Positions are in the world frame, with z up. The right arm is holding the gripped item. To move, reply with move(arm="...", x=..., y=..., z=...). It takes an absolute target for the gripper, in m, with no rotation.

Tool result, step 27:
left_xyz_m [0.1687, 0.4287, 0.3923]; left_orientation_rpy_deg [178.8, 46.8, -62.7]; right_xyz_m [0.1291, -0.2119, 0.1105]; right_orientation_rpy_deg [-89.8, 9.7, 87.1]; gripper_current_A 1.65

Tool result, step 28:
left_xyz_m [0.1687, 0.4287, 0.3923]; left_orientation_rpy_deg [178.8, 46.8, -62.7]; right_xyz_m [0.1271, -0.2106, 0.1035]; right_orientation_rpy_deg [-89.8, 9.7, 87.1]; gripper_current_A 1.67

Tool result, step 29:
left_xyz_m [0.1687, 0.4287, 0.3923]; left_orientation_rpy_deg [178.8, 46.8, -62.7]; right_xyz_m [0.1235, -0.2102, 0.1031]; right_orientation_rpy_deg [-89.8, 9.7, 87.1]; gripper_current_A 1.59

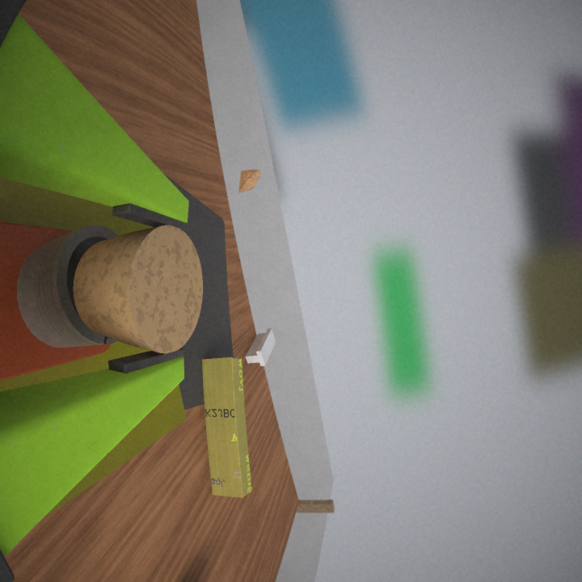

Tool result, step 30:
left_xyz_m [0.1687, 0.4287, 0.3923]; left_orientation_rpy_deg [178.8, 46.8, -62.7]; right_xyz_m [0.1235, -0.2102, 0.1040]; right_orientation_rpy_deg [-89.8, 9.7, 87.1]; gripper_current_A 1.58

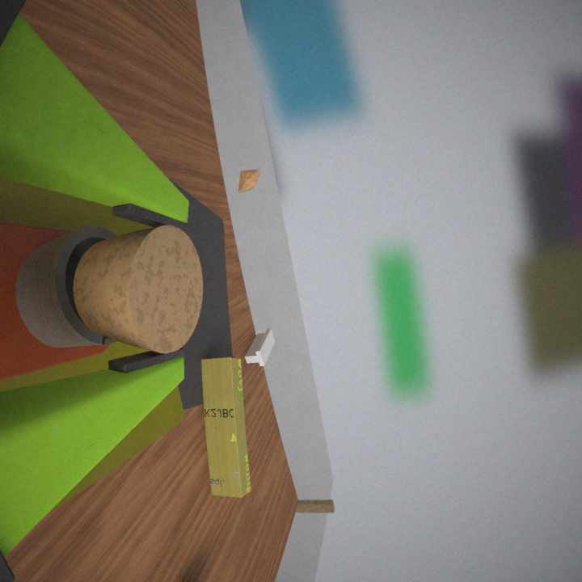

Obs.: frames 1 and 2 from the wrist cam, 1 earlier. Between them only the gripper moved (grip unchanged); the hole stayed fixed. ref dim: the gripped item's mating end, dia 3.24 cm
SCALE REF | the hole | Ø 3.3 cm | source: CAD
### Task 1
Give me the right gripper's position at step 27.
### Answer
[0.1291, -0.2119, 0.1105]
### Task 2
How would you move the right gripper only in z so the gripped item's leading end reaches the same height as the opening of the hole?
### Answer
move(arm="right", x=0.1235, y=-0.2102, z=0.0934)
